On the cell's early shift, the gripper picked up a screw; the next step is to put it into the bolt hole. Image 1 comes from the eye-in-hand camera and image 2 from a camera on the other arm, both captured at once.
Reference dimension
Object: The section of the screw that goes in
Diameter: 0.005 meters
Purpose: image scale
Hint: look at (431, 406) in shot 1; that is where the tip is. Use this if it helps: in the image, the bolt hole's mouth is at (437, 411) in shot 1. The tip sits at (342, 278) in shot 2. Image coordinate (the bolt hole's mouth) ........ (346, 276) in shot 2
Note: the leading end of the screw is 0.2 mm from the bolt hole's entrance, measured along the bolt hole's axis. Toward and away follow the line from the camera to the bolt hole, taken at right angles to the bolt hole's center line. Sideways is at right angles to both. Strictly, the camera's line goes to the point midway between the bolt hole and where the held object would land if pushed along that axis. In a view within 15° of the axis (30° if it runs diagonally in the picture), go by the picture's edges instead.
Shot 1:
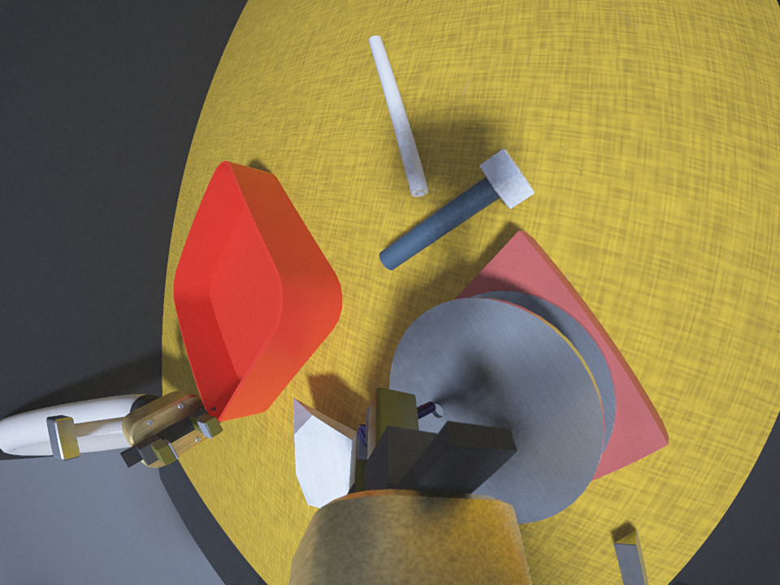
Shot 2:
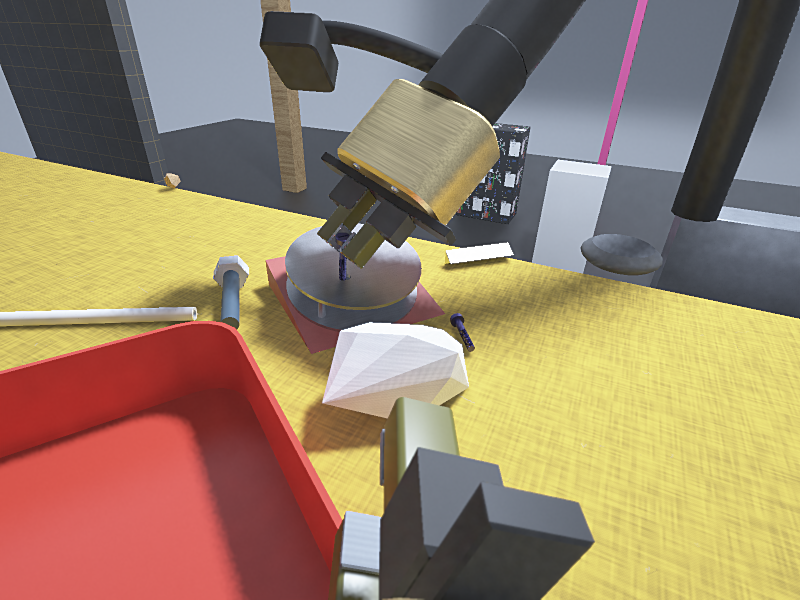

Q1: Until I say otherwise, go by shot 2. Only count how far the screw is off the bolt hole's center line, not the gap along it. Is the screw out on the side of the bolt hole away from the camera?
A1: No

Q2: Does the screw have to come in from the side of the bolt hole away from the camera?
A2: No

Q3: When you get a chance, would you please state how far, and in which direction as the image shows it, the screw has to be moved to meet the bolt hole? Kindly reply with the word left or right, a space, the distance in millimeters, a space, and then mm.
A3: right 2.2 mm

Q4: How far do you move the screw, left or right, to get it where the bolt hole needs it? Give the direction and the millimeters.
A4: 2.2 mm right

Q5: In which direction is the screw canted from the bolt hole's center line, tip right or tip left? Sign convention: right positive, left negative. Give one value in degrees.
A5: +2

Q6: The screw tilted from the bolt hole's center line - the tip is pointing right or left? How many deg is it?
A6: right, 2°

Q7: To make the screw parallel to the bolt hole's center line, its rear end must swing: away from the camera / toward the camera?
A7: away

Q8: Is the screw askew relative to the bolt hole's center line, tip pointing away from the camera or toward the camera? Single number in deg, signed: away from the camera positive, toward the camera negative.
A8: +2

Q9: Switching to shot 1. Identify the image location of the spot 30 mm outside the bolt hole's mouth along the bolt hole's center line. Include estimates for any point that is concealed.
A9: (384, 440)

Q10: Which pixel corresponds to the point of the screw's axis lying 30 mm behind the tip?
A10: (376, 431)

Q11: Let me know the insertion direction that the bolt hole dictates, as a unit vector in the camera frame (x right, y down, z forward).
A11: [0.72, -0.11, 0.68]

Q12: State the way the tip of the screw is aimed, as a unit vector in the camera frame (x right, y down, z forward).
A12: [0.75, -0.09, 0.66]

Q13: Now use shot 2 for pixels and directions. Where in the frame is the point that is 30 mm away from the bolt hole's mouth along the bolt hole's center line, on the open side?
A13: (348, 240)

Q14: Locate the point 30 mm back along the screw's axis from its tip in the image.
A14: (343, 242)

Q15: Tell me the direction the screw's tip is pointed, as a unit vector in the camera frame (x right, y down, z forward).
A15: [-0.10, 0.72, 0.69]

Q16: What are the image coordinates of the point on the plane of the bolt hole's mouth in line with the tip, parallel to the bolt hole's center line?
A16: (342, 278)

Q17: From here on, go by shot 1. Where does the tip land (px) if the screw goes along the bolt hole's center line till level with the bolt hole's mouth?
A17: (432, 406)
